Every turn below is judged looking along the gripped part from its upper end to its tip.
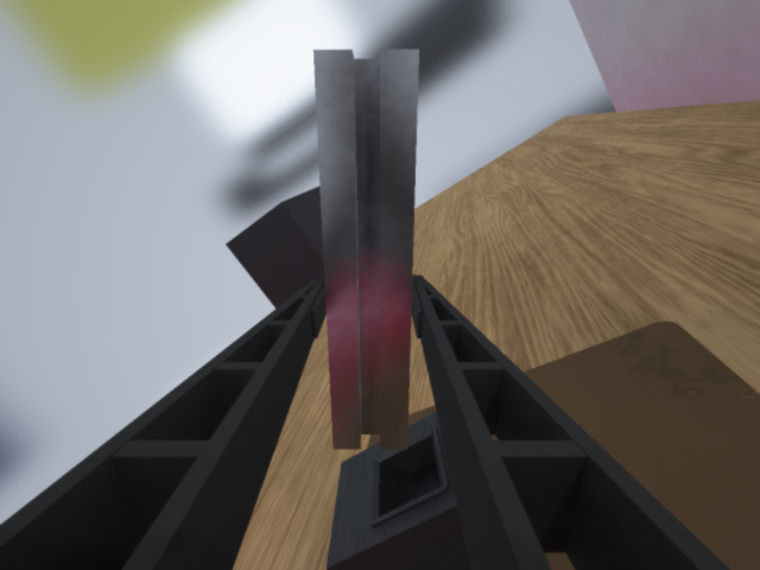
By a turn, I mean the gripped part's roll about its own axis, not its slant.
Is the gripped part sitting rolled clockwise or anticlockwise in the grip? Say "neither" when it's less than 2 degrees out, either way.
neither

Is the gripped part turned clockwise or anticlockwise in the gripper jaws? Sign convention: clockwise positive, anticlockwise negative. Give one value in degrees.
0
